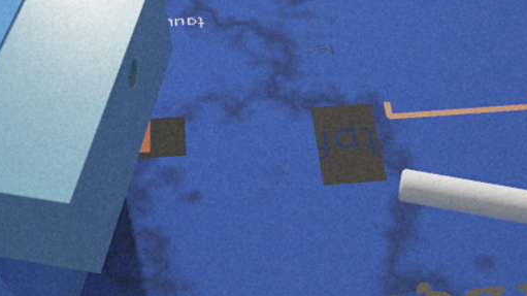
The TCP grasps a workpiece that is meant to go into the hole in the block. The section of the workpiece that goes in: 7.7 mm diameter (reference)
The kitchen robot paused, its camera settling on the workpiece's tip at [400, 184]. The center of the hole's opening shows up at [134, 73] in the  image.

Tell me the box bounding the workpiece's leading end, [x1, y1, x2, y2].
[397, 171, 402, 197]
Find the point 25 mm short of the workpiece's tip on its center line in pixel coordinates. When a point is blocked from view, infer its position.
[507, 203]
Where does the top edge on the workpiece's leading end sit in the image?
[402, 171]
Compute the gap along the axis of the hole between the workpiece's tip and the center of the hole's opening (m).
0.0743 m
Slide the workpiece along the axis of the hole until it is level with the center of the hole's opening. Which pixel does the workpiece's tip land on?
[101, 139]
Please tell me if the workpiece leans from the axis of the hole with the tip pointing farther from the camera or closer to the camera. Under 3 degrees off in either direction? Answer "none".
farther
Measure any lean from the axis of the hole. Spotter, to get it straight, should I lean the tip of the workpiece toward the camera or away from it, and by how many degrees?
Toward the camera, 6.4°
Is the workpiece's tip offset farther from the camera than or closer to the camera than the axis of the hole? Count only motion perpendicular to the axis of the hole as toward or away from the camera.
closer
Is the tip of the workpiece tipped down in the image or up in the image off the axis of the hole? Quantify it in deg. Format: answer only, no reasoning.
up, 1.2 degrees
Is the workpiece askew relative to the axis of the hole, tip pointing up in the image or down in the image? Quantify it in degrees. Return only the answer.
up, 1.2 degrees
